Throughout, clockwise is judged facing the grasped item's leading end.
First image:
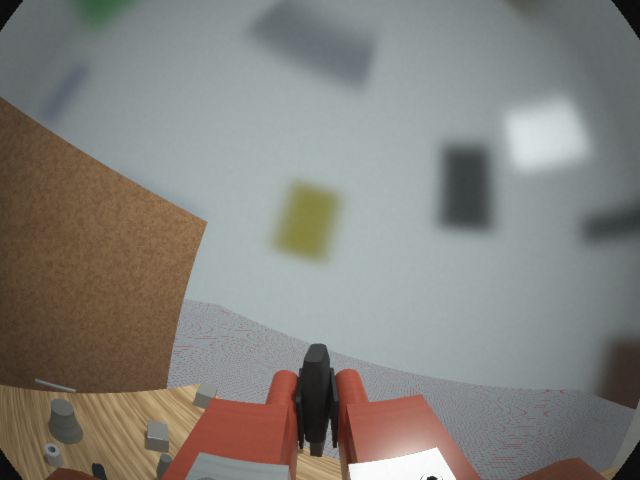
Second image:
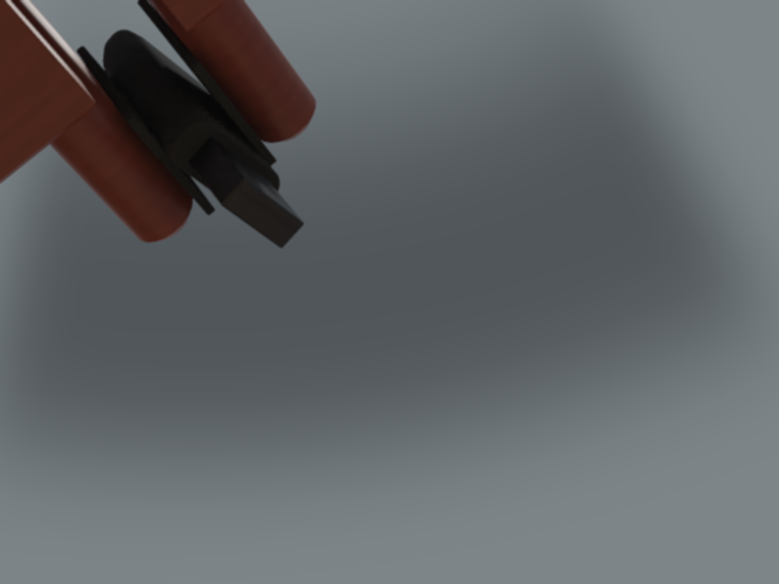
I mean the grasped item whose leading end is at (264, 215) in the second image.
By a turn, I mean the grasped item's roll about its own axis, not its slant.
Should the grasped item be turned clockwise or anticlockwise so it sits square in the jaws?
clockwise

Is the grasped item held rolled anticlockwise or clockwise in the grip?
anticlockwise
